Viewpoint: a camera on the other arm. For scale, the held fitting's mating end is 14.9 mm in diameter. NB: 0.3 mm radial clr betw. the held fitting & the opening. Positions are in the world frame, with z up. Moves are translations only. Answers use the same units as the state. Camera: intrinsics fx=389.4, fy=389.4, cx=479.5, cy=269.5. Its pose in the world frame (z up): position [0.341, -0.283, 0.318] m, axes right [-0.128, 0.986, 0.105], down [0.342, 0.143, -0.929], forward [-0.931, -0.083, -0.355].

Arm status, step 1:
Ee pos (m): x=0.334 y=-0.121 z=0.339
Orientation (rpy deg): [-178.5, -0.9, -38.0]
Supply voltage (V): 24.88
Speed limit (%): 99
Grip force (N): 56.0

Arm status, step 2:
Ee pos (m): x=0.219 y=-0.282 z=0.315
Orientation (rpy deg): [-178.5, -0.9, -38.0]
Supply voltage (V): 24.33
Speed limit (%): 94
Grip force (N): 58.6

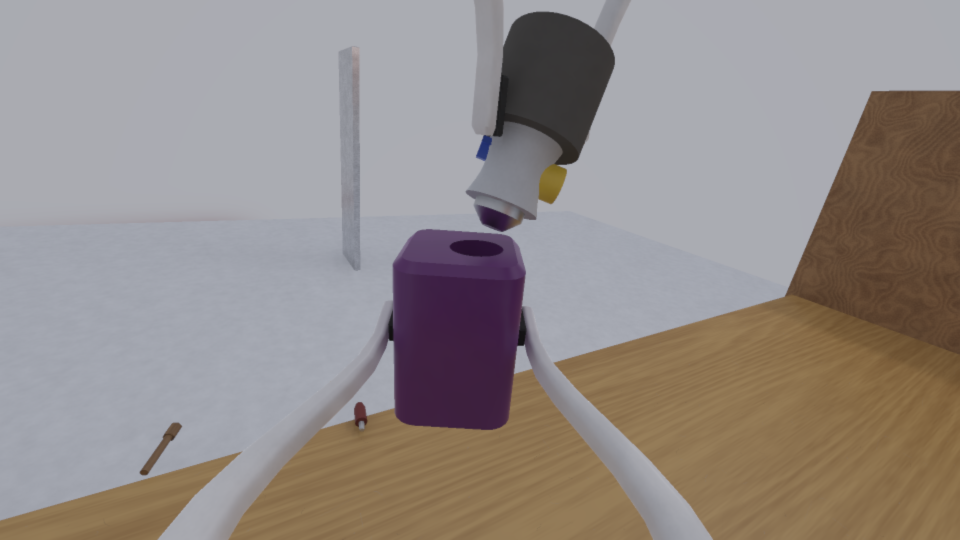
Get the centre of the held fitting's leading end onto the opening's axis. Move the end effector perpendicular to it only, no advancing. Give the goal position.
x=0.222 y=-0.286 z=0.315
